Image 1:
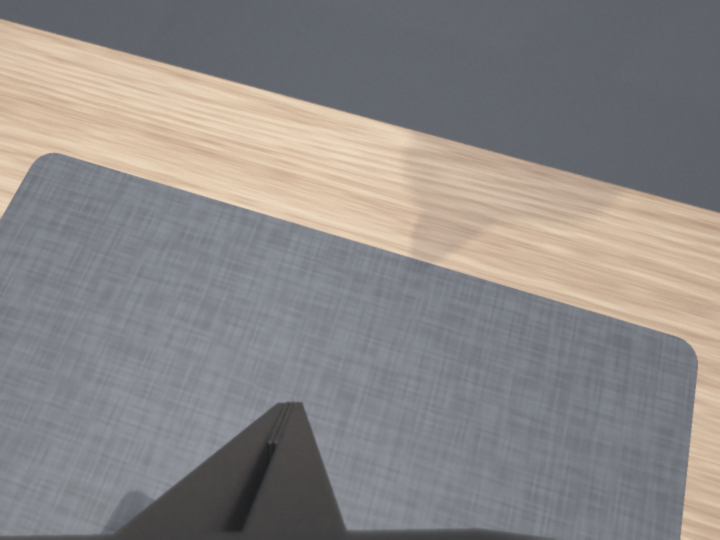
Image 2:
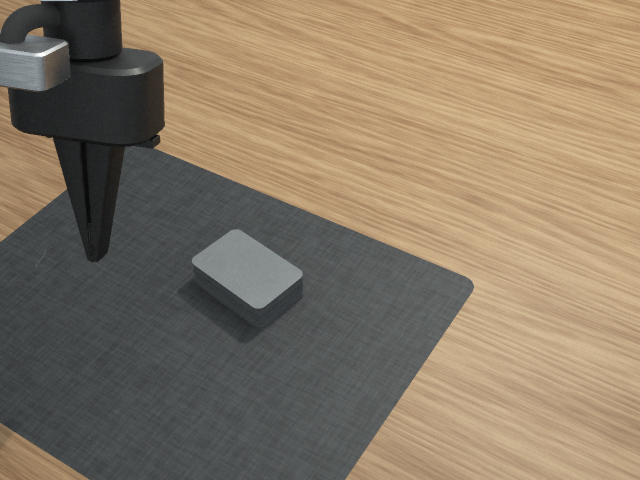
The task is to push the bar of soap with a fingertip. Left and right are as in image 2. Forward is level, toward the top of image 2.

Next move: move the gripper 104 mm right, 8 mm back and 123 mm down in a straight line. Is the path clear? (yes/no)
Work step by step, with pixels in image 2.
Path of the gripper's tip: (97, 257) to (255, 368)
Height above the table: 109 mm to -14 mm
After 141 mm, a finger hits the table at (241, 350).
Answer: no
